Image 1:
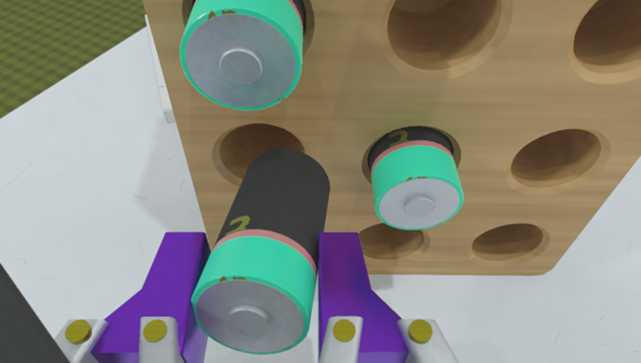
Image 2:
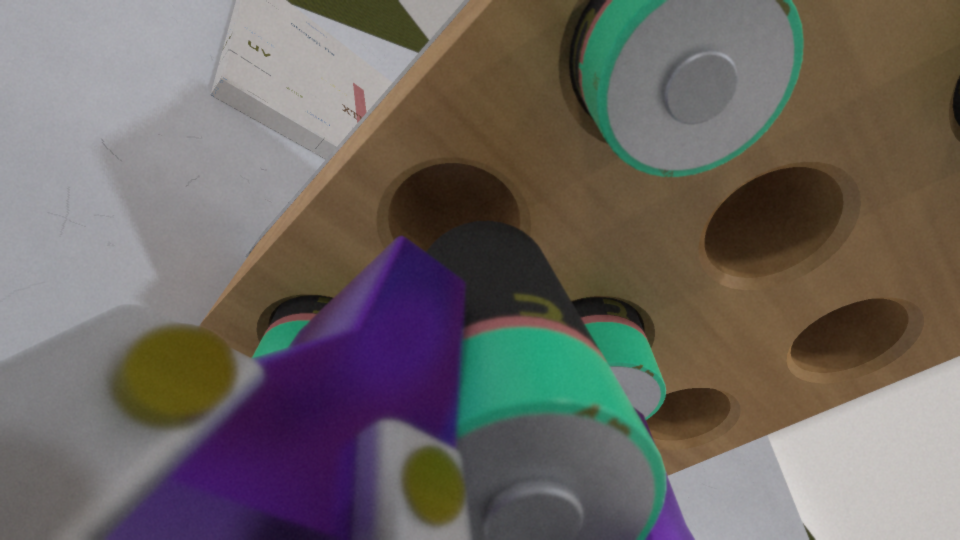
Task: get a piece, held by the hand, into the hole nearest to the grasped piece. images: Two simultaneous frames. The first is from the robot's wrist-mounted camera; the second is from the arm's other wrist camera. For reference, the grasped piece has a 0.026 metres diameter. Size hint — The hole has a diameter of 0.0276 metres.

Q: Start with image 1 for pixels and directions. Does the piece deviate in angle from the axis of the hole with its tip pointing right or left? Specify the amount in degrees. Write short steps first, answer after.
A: Tip at [287, 185]
50 mm back along its center line: [249, 318]
If it were straight, that would be at [278, 348]
The difference has a component of 31.6 px left
At about 4.52 px/mm, that's 31.6 / 4.52 = 7.0 mm
Its rear end leans asin(7.0 / 50) = 8° that way, so its tip points right
Final answer: 8° right
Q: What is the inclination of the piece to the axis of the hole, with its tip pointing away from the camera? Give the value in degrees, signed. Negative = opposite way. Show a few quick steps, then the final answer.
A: If it were straight, the piece would be seen about 49° from end-on
It's seen about 36° from end-on
Its rear end leans 49 - 36 = 13° closer to the camera, so its tip points farther from the camera
Final answer: 13
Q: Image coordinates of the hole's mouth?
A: [262, 160]
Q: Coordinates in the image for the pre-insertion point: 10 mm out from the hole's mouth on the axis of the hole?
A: [259, 184]
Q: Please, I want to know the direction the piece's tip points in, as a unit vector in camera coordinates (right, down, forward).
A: [0.10, -0.57, 0.82]
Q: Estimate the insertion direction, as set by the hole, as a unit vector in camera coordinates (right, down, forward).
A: [-0.01, -0.75, 0.66]
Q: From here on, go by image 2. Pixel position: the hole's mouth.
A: [454, 229]
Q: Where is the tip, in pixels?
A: [483, 283]
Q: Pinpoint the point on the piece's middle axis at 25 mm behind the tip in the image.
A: [499, 358]
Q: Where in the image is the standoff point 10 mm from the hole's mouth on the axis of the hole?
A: [451, 258]
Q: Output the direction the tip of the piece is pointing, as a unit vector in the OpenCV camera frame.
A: [-0.10, -0.39, 0.92]
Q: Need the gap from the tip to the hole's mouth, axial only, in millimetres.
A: 10.3
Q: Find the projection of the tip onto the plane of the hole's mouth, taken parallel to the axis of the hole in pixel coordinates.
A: [483, 253]
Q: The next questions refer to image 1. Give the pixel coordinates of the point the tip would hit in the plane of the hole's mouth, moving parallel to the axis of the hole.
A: [288, 160]
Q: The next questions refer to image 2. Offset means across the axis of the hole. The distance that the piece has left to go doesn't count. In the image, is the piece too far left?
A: No
